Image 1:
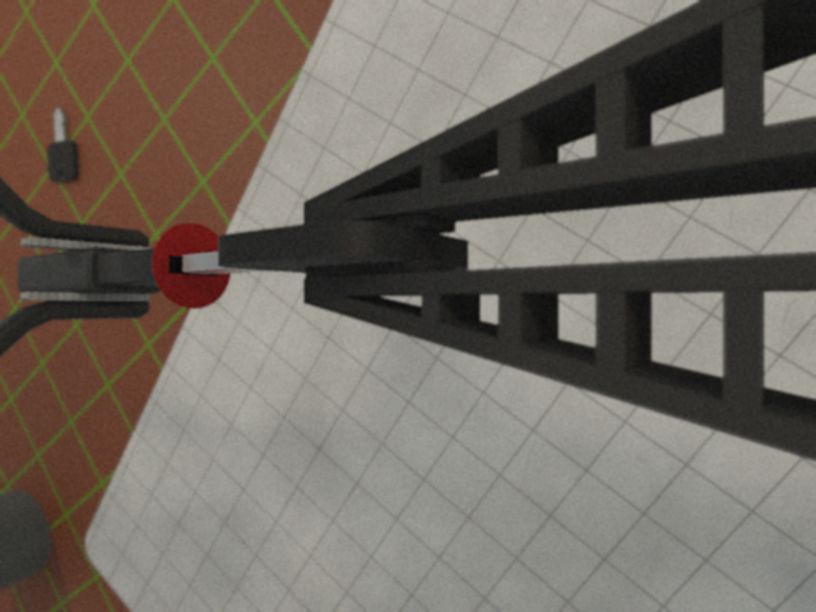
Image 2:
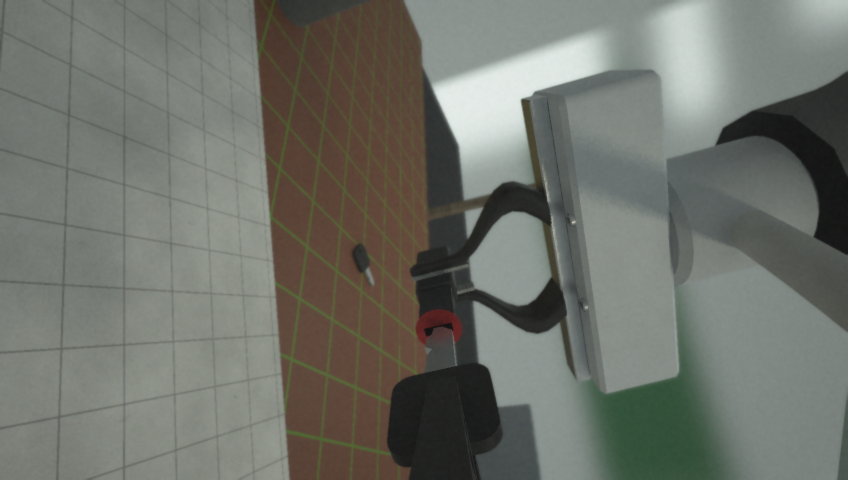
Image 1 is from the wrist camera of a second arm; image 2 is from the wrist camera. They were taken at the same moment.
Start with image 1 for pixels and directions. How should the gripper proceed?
It's lined up and straight, so push it straight in.
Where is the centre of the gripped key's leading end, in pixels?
(196, 265)
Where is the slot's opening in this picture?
(194, 266)
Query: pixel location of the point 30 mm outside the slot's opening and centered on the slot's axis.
(319, 256)
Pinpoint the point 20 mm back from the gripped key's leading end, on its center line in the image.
(275, 259)
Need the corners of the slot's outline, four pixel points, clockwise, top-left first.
(168, 255), (217, 259), (217, 276), (168, 273)
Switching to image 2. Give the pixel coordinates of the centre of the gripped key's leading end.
(438, 330)
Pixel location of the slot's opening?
(438, 329)
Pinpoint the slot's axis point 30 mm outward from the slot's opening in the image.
(442, 395)
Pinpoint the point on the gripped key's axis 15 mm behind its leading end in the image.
(440, 360)
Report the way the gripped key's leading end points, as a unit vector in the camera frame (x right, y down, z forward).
[0.00, -0.37, 0.93]
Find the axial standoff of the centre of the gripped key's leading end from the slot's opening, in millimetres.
0.8 mm
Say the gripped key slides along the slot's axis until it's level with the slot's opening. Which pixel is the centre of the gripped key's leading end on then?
(438, 329)
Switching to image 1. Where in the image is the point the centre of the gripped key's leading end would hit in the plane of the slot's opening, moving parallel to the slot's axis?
(194, 266)
